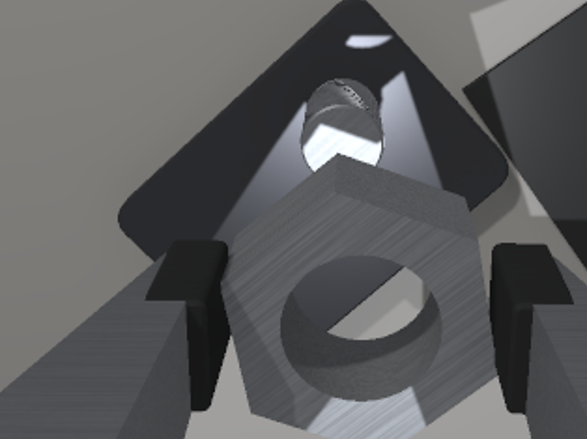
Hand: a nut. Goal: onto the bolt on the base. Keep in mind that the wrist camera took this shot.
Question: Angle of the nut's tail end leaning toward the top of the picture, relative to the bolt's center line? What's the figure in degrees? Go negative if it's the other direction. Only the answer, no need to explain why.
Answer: -1
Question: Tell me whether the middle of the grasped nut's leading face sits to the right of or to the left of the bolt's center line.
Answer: right
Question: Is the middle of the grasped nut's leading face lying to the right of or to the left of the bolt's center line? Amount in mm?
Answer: right, 3.3 mm
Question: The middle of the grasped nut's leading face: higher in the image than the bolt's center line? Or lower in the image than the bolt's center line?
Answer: higher
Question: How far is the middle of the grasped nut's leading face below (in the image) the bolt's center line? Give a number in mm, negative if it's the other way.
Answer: -4.4
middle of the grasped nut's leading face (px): x=361, y=275
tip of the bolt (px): x=342, y=145
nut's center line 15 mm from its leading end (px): x=361, y=323
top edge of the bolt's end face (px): x=341, y=107
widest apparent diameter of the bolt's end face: 78 px
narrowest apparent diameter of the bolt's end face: 75 px
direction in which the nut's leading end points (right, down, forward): [0.00, -0.32, 0.95]
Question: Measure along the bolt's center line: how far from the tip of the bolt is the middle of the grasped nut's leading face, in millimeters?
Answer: Unclear from nearly end-on: probably 86 to 109 mm. A side view would help.
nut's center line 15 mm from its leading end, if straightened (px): x=363, y=321
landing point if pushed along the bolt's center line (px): x=356, y=127
